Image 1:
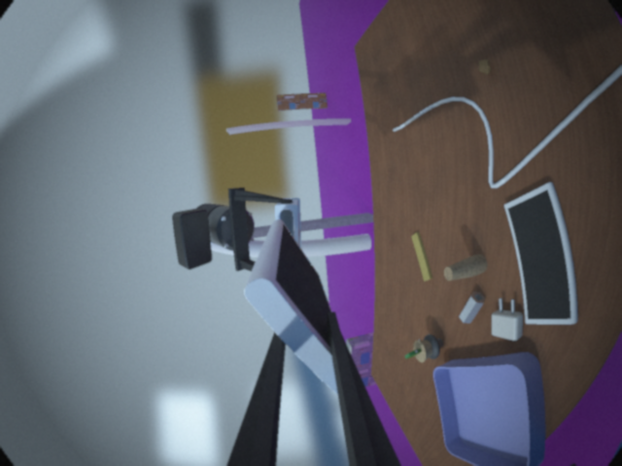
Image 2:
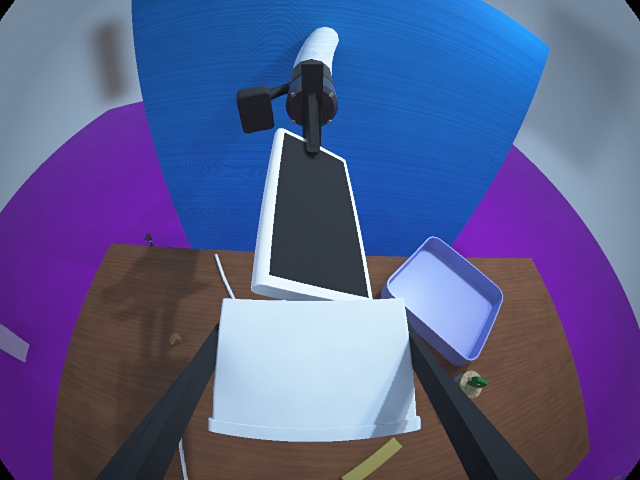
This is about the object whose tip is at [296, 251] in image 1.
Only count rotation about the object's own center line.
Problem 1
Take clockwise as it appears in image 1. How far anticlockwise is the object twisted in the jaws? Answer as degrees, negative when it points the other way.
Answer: 32
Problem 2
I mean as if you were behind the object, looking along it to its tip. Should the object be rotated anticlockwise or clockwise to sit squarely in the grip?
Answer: clockwise
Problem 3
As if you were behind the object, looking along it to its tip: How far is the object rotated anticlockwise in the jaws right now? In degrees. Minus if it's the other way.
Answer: 32
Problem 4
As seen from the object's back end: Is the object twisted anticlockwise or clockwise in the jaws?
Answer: anticlockwise
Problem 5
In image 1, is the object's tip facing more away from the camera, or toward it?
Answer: away
